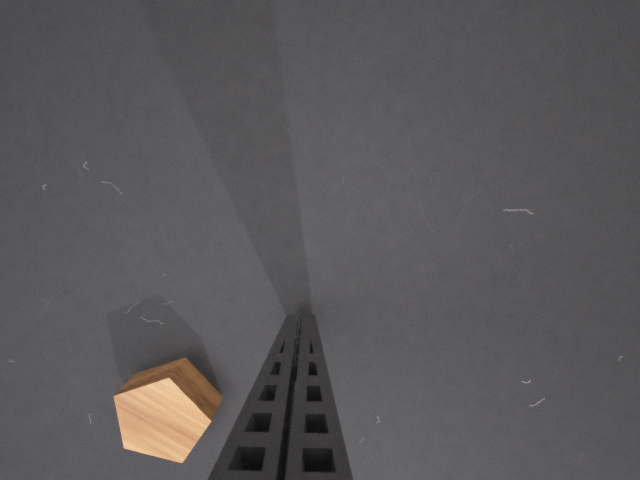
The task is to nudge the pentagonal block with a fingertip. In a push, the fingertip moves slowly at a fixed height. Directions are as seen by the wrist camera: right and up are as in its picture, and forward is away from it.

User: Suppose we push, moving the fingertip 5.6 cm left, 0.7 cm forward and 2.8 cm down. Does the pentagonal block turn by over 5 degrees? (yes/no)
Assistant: yes
